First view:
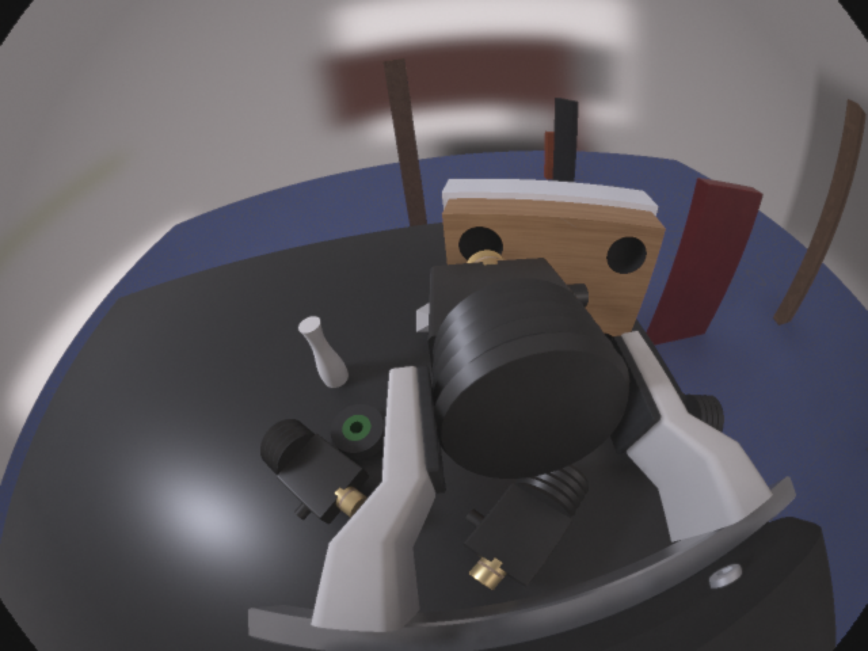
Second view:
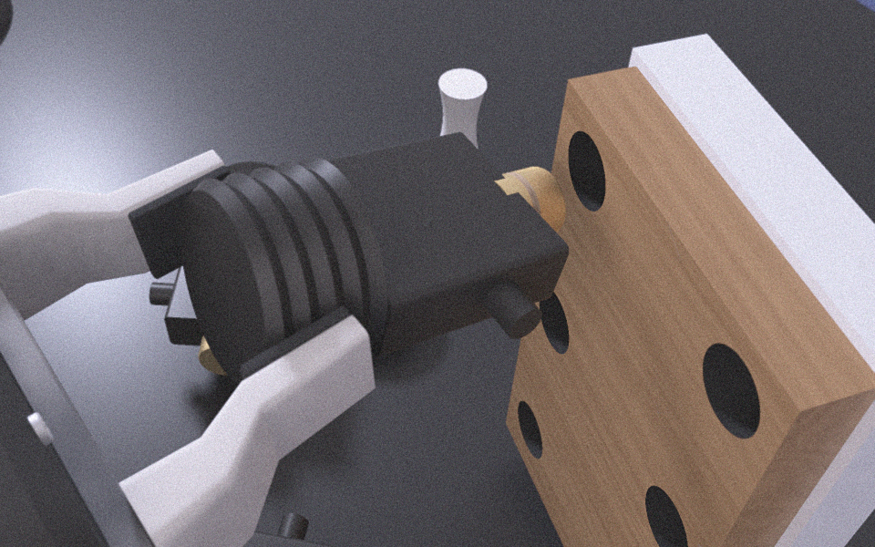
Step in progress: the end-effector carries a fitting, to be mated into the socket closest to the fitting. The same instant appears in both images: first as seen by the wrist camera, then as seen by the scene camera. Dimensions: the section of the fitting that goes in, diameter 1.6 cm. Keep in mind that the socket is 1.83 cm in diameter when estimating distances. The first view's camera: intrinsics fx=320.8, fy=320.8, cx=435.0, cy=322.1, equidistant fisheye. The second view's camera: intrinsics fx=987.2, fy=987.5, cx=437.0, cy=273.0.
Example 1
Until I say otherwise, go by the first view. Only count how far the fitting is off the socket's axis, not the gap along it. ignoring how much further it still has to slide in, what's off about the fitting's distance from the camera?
it's too far
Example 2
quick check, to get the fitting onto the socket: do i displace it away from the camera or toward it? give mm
toward the camera, 3 mm
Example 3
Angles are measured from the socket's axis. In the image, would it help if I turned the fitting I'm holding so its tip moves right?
Yes
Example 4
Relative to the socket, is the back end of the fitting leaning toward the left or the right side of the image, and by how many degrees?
Toward the right side, 11 degrees
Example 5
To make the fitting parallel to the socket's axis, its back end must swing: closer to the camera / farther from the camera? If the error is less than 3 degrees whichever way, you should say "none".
farther
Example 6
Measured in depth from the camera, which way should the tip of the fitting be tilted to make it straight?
Toward the camera
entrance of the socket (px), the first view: [480, 246]
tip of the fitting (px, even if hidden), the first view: [485, 269]
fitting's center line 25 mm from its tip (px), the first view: [496, 299]
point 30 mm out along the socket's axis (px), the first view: [473, 291]
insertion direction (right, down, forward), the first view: [0.19, -0.68, 0.70]
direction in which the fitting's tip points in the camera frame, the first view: [0.00, -0.53, 0.85]
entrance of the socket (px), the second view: [586, 171]
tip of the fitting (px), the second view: [542, 201]
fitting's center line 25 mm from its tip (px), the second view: [450, 226]
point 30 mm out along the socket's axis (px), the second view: [460, 199]
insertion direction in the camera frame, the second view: [0.94, -0.23, 0.26]
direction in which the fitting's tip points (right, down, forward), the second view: [0.82, -0.25, 0.52]
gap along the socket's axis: 11 mm
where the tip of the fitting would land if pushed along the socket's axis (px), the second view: [589, 191]
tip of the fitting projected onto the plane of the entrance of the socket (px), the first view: [487, 253]
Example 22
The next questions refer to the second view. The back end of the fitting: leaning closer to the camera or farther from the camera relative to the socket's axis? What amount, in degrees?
17 degrees closer
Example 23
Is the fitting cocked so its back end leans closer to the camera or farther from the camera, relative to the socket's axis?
closer
